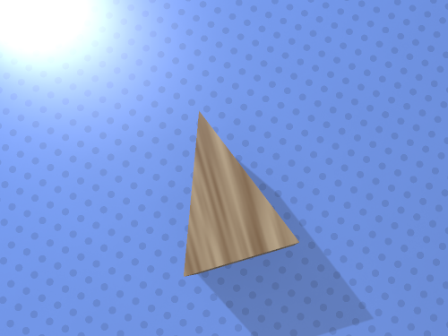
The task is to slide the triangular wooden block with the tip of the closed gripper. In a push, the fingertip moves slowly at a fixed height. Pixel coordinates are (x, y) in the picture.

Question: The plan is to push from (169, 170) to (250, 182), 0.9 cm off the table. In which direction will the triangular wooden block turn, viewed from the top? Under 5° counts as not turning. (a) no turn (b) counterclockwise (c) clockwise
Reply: c
